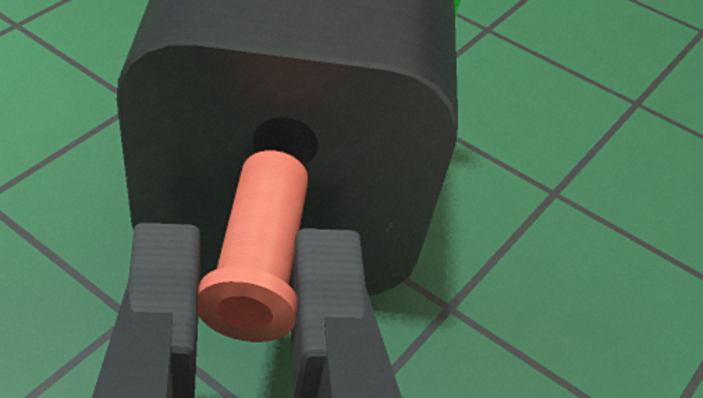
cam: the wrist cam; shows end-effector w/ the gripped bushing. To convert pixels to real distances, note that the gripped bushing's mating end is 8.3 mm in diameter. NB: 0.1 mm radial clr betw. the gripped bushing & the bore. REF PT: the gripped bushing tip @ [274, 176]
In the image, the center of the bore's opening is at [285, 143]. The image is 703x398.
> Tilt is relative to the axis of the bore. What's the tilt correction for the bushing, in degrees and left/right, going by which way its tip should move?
2° left
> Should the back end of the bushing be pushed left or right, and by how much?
Right, 2°
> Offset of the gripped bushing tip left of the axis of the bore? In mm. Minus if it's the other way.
1
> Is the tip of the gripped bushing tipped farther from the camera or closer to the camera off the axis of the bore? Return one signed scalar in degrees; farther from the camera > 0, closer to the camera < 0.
-2
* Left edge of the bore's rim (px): [252, 137]
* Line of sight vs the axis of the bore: 41°
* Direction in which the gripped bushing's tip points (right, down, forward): [0.15, -0.81, 0.57]
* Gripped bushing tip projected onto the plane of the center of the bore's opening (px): [280, 142]
